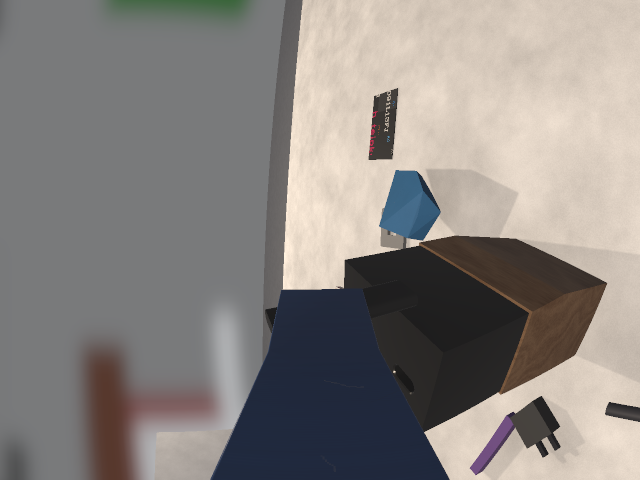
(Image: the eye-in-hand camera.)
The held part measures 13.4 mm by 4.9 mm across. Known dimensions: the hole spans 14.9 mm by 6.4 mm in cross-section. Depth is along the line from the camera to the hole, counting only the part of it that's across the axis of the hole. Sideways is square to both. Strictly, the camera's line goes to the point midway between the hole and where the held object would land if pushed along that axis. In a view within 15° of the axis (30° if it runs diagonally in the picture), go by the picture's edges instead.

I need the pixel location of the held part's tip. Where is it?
(406, 292)
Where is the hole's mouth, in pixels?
(403, 378)
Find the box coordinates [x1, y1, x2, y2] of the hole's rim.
[393, 365, 413, 393]
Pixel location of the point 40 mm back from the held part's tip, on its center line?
(289, 321)
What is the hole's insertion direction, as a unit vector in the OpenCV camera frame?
[0.94, -0.15, 0.32]
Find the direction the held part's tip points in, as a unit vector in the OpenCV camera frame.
[0.94, -0.15, 0.32]
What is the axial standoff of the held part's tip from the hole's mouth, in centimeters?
0.3 cm
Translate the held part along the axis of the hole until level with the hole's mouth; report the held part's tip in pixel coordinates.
(413, 290)
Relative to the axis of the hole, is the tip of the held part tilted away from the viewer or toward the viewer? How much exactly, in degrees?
0°
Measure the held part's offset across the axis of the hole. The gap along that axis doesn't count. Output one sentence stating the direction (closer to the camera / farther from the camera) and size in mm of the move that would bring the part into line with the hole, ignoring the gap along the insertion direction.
Move it 27 mm farther from the camera.
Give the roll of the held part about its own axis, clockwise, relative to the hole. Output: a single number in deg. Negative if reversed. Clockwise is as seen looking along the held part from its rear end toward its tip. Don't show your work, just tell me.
0
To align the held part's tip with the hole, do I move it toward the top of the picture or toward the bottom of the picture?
down
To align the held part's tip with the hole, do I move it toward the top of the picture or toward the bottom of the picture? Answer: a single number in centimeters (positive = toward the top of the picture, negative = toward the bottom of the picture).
-3.0
